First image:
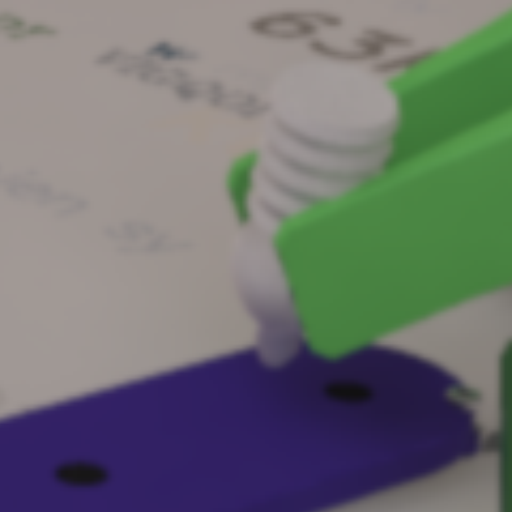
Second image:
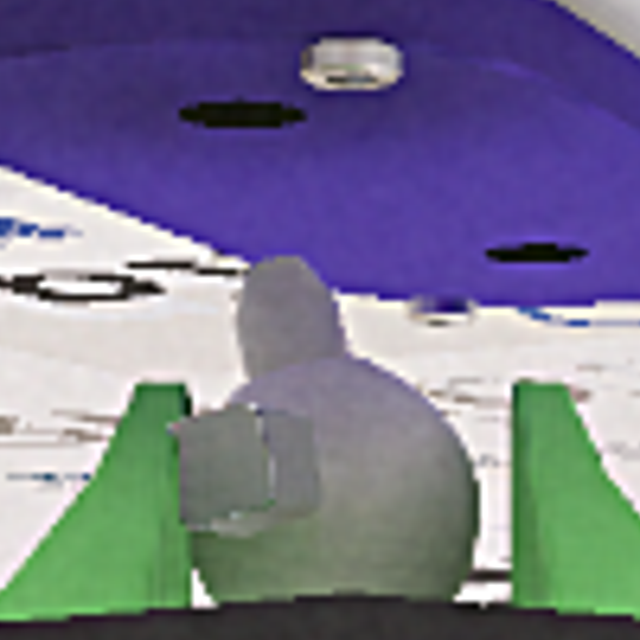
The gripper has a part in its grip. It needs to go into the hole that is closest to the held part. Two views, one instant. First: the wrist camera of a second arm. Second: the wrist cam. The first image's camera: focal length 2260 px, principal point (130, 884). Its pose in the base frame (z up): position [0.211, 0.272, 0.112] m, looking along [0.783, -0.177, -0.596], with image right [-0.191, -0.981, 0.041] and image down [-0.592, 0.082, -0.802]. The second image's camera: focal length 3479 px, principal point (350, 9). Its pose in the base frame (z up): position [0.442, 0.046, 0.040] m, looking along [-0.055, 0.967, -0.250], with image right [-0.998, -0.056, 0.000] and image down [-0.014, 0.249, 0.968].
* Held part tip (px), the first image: (273, 359)
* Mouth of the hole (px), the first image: (348, 391)
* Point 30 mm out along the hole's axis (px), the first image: (376, 125)
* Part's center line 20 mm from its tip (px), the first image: (311, 200)
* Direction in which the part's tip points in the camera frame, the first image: [-0.15, 0.65, 0.74]
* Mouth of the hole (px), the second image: (241, 115)
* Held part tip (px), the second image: (273, 265)
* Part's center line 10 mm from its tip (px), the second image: (322, 468)
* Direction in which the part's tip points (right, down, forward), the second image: [-0.23, -0.93, 0.30]
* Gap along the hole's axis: 0.005 m
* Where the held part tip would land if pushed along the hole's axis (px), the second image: (274, 160)
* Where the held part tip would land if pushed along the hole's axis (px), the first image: (269, 402)

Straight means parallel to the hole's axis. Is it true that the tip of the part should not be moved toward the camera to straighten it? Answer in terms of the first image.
No

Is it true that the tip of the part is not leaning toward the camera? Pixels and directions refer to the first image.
Yes

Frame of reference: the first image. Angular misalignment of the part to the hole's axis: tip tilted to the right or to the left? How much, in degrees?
8° left

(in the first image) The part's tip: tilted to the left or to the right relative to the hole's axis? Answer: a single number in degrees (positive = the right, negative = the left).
-8

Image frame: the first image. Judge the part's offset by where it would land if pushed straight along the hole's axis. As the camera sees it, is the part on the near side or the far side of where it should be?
the near side

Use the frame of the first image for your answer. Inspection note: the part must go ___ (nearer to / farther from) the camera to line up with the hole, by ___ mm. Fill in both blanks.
Farther from, 5 mm

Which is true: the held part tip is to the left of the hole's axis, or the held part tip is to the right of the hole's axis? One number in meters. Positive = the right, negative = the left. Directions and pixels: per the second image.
0.002

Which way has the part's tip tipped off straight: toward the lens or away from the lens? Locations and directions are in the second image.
Away from the lens, by 4°.

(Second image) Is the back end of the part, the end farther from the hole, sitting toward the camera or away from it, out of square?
Toward the camera
